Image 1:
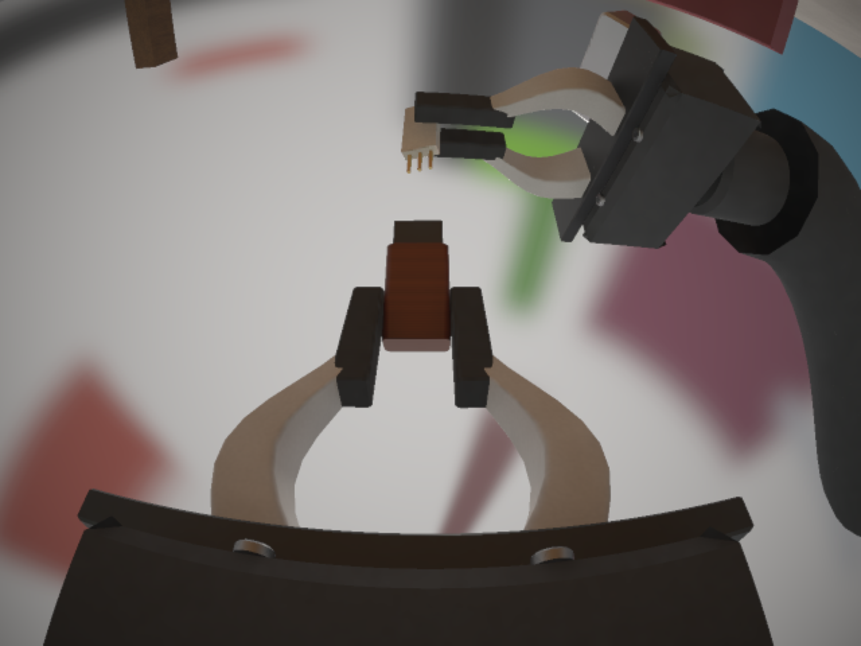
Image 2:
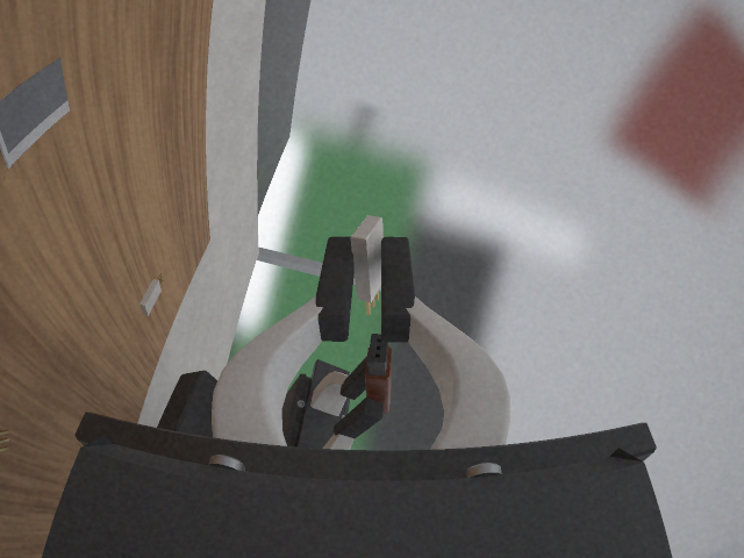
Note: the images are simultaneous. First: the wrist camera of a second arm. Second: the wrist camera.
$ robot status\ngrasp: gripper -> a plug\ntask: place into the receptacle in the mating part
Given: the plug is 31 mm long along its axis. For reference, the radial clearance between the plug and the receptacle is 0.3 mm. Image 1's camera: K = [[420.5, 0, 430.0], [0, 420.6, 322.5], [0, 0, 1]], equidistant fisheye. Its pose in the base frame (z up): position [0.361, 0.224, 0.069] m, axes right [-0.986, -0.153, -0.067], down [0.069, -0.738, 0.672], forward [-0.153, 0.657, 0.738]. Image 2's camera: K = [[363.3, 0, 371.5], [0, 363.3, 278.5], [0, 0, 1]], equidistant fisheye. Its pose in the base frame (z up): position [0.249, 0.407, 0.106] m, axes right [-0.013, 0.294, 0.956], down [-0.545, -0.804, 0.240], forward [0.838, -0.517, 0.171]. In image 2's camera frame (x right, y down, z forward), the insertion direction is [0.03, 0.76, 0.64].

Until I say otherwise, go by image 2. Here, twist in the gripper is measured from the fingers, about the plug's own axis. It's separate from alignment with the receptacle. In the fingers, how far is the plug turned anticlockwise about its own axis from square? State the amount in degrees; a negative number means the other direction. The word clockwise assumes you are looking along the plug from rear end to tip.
-21
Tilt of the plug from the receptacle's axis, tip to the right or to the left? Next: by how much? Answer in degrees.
right, 1°
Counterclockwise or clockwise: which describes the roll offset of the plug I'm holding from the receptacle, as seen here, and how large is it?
Clockwise, 17°.
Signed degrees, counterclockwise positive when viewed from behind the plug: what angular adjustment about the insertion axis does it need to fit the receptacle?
+17
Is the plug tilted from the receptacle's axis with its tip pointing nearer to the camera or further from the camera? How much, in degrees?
further, 1°
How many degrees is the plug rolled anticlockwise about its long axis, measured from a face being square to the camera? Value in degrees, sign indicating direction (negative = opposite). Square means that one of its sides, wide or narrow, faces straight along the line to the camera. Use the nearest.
-25
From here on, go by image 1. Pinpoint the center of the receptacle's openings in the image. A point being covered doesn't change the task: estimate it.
[418, 227]
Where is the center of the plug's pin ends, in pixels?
[419, 170]
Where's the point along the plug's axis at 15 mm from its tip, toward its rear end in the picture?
[421, 137]
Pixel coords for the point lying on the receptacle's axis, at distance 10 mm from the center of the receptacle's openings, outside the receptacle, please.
[419, 200]
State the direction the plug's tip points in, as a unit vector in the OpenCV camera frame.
[-0.02, 0.93, -0.38]
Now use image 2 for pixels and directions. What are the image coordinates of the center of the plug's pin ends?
[372, 306]
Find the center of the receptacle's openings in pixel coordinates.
[378, 347]
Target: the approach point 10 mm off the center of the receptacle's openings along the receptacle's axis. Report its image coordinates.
[377, 329]
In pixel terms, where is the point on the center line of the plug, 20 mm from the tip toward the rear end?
[369, 257]
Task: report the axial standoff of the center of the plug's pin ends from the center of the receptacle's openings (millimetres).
21 mm
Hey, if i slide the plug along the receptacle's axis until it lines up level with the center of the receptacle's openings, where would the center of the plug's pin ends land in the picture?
[374, 347]
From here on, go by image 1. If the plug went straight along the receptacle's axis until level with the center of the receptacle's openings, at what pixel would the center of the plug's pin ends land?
[418, 224]
